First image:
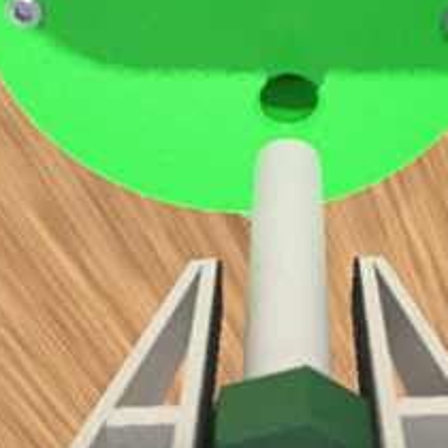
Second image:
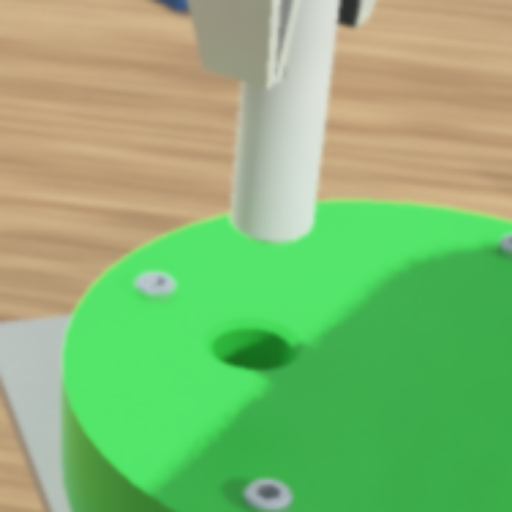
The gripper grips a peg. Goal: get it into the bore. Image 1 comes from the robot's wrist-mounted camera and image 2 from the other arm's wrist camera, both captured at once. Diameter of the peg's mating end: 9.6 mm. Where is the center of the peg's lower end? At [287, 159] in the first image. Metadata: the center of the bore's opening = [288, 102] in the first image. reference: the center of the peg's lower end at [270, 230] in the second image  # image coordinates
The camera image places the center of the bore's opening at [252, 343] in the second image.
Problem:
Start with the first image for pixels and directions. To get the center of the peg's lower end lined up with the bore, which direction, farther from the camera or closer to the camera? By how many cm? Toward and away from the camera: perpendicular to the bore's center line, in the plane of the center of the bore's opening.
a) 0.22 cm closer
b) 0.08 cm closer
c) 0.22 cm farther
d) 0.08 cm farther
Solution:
d
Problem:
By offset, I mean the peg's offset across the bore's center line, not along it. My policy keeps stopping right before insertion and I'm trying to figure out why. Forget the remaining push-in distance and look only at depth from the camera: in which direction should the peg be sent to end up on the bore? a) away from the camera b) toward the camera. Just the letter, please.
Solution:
a
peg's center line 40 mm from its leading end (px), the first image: [287, 429]
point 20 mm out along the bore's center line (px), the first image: [288, 184]
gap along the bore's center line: 1.55 cm
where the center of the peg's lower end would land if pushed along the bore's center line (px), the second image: [258, 344]
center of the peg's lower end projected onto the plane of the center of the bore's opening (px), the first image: [287, 99]
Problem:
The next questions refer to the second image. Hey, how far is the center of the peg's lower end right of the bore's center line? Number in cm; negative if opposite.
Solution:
+0.07
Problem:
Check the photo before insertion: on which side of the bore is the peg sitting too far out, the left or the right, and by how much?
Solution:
The right, 0.7 mm
